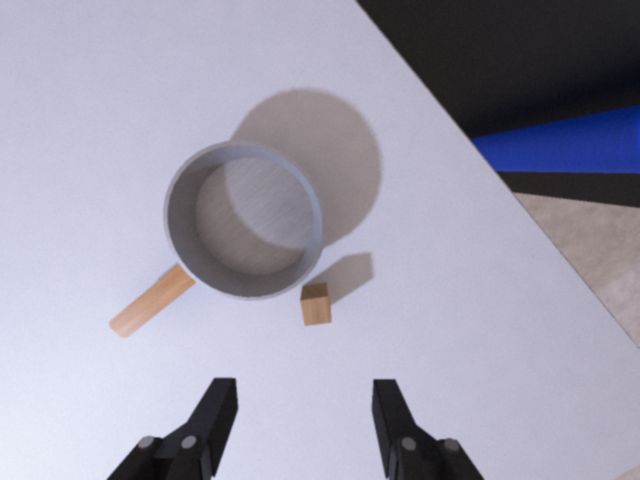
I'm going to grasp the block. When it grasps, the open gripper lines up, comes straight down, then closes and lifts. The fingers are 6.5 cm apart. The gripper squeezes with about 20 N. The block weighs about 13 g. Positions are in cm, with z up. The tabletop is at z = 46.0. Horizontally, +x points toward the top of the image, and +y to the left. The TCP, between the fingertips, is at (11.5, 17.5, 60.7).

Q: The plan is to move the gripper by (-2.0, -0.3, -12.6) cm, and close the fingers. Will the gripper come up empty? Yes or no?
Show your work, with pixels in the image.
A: Open fingertips: (281, 305) and (349, 305)
Their height above the table: 2.1 cm
Way in: clear.
The fingers overlap it by 1.1 cm from their tips.
Width at the pads: 2.7 cm
Once gripped, the pads press on it head-on.
Weight: about 13 g
Center of mass: (316, 303), 0.0 cm horizontally from the middle of where it's gripped
The pads can hold that.
Answer: No
